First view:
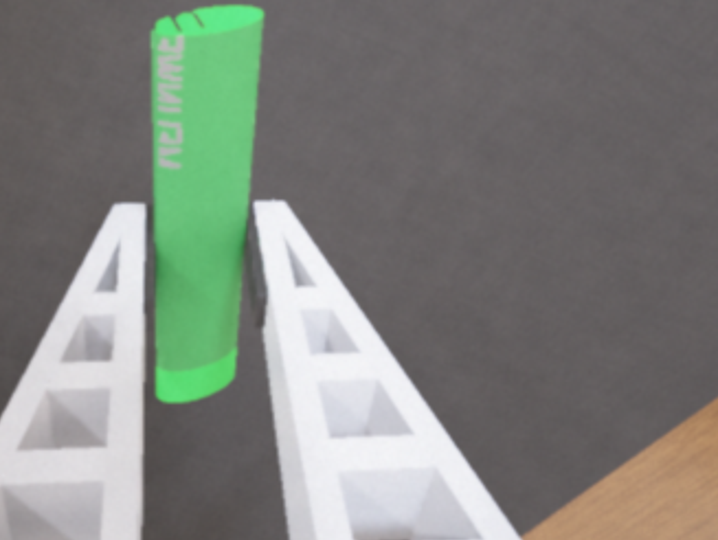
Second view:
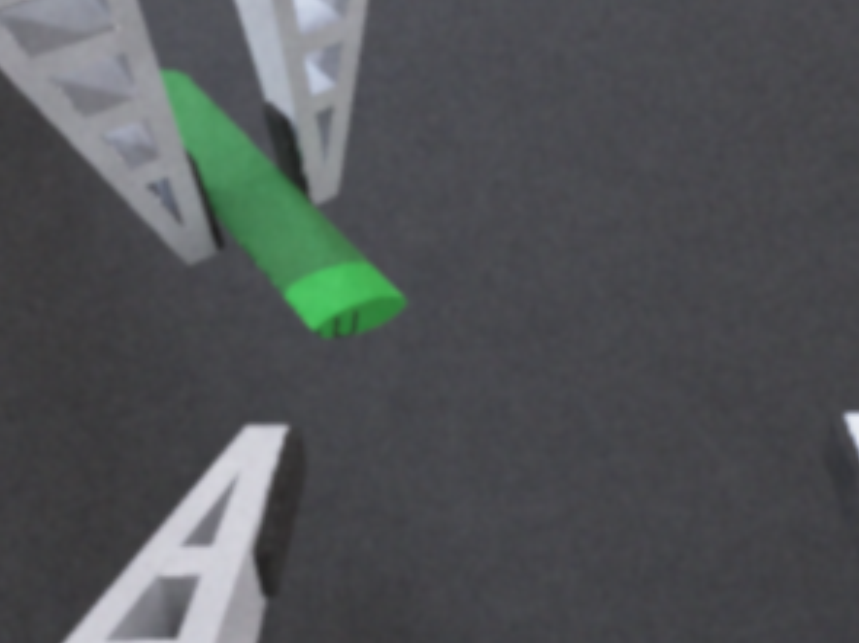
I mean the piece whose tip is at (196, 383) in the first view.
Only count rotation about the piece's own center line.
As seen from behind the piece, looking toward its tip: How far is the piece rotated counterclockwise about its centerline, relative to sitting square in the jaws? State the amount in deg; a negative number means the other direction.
16
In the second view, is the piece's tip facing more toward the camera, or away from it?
toward
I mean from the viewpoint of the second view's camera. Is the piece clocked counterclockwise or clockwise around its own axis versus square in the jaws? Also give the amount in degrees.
16 degrees clockwise
